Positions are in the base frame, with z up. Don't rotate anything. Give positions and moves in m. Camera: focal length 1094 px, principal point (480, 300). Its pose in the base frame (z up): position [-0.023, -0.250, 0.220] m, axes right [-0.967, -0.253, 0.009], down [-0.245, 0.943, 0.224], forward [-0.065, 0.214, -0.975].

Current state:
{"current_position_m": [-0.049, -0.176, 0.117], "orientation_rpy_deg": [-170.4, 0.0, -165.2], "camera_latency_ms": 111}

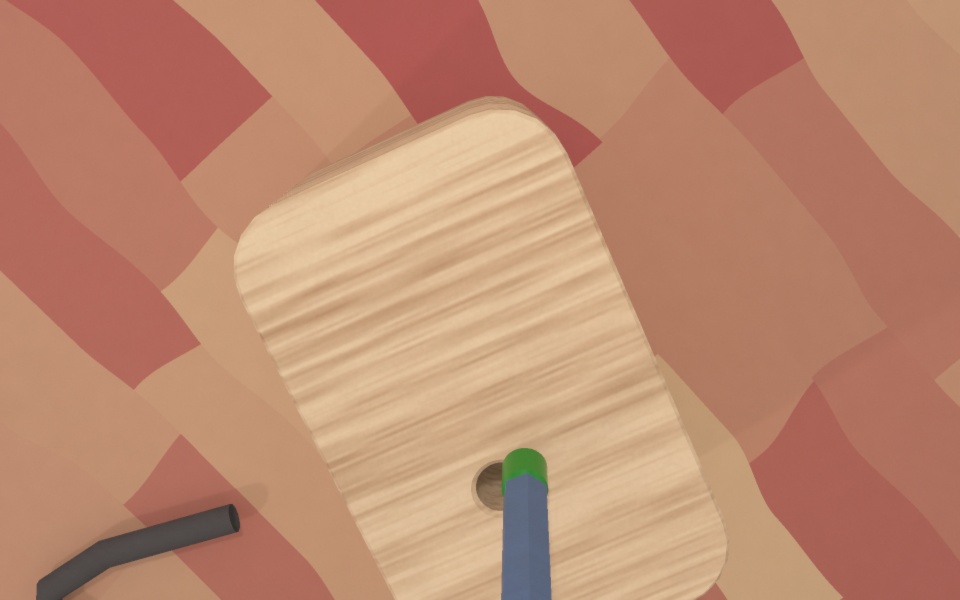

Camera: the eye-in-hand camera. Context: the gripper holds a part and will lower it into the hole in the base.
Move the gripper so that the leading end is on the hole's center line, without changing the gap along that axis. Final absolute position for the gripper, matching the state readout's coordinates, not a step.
[-0.047, -0.171, 0.117]
